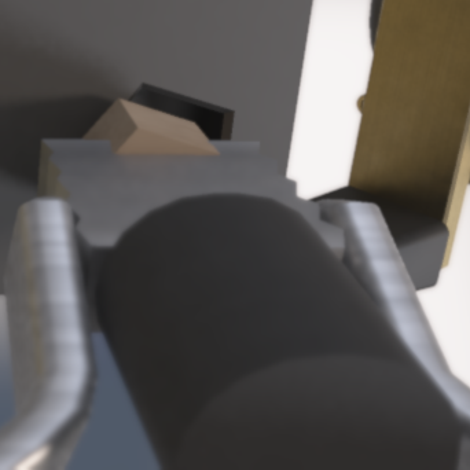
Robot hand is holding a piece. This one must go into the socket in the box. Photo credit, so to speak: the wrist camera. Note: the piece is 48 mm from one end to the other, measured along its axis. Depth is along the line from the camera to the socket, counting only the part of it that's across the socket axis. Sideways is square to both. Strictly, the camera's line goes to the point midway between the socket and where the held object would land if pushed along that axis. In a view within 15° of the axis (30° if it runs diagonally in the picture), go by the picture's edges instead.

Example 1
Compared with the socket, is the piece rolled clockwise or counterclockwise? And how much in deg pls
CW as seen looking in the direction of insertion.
0°

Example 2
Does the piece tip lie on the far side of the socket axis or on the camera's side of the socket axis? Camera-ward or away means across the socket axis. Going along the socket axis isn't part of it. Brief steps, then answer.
Tip at (131, 156), socket at (160, 161)
Gap along the axis ≈ 0.9 mm
Pushed straight in, it lands at (128, 153)
Its miss has a component of 27.1 px towards the camera
Scale that way ≈ 7.12 px/mm
Offset = 27.1 / 7.12 = 3.8 mm
Answer: Camera's side

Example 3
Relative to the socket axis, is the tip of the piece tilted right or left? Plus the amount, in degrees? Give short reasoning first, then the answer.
Tip at (131, 156)
30 mm back along its center line: (221, 307)
If it were straight, that would be at (255, 289)
The difference has a component of 36.8 px left
At about 11.32 px/mm, that's 36.8 / 11.32 = 3.3 mm
Its rear end leans asin(3.3 / 30) = 6° that way, so its tip points right
Answer: 6° right
